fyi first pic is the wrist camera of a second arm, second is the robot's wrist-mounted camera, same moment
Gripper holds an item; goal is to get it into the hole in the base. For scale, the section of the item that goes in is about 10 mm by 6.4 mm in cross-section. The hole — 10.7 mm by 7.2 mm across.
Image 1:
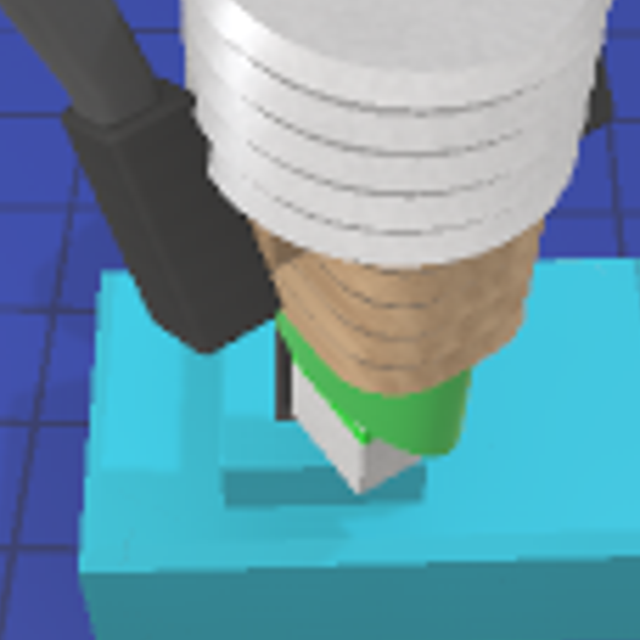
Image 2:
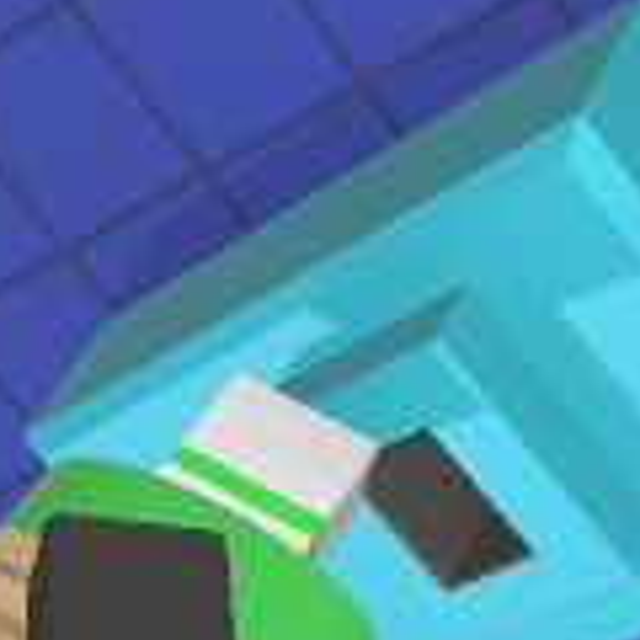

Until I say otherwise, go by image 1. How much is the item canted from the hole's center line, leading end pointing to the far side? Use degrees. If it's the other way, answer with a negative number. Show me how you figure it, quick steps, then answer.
If it were straight, the item would be seen about 37° from end-on
It's seen about 34° from end-on
Its rear end leans 37 - 34 = 3° to the near side, so its leading end points to the far side
So: 3
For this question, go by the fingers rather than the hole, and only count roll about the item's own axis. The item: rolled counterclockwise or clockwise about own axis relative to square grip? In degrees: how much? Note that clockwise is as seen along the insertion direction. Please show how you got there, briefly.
Across its leading end, its midline runs from [325, 454] to [385, 421]
Square in the fingers, that would run from [325, 454] to [385, 421]
So it's rolled about 0°
So: 0°
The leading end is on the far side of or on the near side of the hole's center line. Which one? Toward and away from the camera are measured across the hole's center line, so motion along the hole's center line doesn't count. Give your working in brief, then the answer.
Image 1: leading end at [355, 438], hole at [320, 368]
Image 2: leading end at [299, 441], hole at [436, 512]
Let g be the gap along the axis, d the offset away from image 1's camera, and s the offset to the right in image 1
s ≈ 2.9 mm
In image 1 it looks -5.9 mm out along the axis: 0.64 g + 0.77 d - 0.01 s = -5.9
In image 2 it looks -9.7 mm across the axis (right is positive): 0.87 d - 0.5 s = -9.7
Solving: g = 2.2 mm, d = -9.5 mm
So: near side
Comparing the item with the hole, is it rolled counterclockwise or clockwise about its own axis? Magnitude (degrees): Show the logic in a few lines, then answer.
Across its leading end, its midline runs from [325, 454] to [385, 421]
Matched to the hole, that would run from [319, 438] to [392, 437]
So it's rolled about 33° counterclockwise
So: counterclockwise, 33°
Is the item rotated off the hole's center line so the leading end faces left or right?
left
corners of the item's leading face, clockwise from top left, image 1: [293, 415], [353, 383], [418, 460], [358, 495]
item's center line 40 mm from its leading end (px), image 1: [384, 91]
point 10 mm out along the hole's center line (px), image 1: [317, 291]
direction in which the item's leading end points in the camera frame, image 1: [-0.04, 0.53, 0.84]
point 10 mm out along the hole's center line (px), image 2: [383, 616]
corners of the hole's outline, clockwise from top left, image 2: [344, 471], [425, 432], [529, 553], [447, 587]
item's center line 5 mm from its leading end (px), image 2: [263, 489]
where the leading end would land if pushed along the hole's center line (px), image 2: [312, 420]
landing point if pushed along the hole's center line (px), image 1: [355, 453]
